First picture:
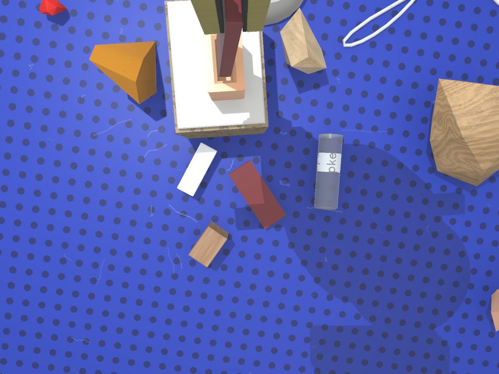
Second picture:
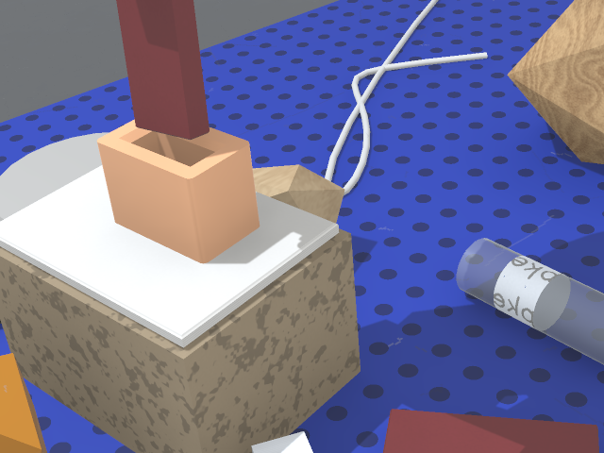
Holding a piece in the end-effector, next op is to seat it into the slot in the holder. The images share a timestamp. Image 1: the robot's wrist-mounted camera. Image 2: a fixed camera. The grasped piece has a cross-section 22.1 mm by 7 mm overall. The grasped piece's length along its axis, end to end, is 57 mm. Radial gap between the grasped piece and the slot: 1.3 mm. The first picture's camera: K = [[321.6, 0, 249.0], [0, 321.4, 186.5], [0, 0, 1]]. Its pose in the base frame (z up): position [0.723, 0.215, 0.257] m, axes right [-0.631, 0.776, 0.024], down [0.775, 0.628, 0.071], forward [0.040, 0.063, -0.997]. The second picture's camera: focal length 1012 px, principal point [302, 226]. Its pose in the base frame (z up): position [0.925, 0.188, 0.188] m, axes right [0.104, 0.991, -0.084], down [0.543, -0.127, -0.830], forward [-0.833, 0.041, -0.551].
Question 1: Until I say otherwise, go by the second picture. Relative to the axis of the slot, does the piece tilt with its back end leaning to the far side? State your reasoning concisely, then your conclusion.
If it were straight, the piece would be seen about 63° from end-on
It's seen about 73° from end-on
Its back end leans 73 - 63 = 10° to the far side, so its lower end points to the near side
=> Yes
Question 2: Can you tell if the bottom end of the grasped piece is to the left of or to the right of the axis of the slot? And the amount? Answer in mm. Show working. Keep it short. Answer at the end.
Lower end at [172, 130], slot at [171, 141]
Gap along the axis ≈ 3.8 mm
Pushed straight in, it lands at [174, 142]
Its miss has a component of 2.3 px right
Scale that way ≈ 3.72 px/mm
Offset = 2.3 / 3.72 = 0.6 mm
=> 0.6 mm right
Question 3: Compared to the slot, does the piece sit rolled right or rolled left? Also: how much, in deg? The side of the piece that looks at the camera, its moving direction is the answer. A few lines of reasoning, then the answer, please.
Across its lower end, its midline runs from [163, 133] to [180, 127]
Matched to the slot, that would run from [163, 133] to [180, 127]
So it's rolled about 0°
=> 0°
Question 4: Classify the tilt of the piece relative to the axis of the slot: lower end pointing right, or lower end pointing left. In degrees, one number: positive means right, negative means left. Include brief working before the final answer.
Lower end at [172, 130]
30 mm back along its center line: [156, 19]
If it were straight, that would be at [153, 25]
The difference has a component of 4.0 px right
At about 3.96 px/mm, that's 4.0 / 3.96 = 1.0 mm
Its back end leans asin(1.0 / 30) = 2° that way, so its lower end points left
=> -2
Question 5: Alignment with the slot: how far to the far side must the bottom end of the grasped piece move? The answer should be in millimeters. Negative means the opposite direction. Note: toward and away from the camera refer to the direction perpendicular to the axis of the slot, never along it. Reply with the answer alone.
0.9
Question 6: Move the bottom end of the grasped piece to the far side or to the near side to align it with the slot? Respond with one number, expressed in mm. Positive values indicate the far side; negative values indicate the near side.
0.9
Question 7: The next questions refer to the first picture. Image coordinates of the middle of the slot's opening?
[223, 58]
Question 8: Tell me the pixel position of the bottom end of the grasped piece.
[223, 58]
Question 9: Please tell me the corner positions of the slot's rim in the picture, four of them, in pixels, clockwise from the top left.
[214, 38], [230, 37], [233, 79], [217, 80]
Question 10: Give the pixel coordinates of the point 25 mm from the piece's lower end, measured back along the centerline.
[226, 36]
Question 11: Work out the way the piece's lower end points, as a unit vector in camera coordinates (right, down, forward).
[-0.15, 0.05, 0.99]
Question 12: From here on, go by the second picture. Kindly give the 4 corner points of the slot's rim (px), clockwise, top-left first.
[128, 137], [154, 123], [216, 146], [190, 161]
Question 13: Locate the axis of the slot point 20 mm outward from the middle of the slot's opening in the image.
[160, 74]
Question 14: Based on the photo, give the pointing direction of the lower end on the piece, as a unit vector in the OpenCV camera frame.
[0.08, 0.91, 0.40]
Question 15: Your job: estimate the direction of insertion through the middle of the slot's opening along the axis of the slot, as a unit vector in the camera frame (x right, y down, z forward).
[0.08, 0.83, 0.55]
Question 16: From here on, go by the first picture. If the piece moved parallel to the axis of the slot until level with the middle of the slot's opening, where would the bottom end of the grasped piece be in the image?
[223, 60]
